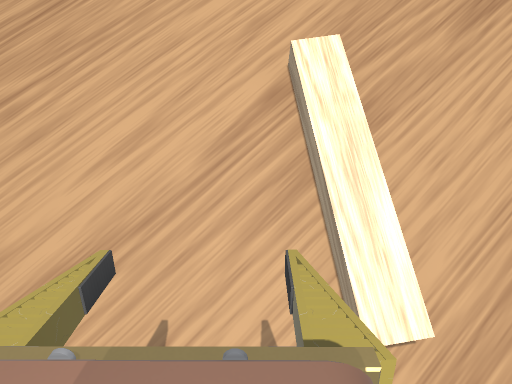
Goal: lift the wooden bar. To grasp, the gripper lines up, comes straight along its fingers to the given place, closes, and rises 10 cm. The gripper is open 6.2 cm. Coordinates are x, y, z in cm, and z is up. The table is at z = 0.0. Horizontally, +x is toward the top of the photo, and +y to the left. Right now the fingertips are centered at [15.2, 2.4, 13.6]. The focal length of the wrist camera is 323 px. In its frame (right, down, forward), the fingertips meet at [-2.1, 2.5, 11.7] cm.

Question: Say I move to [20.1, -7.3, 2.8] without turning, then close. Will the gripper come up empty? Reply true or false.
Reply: false

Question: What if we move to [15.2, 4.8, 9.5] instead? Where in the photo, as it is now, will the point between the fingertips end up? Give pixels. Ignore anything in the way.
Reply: [165, 273]

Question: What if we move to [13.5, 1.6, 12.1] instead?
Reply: [225, 311]
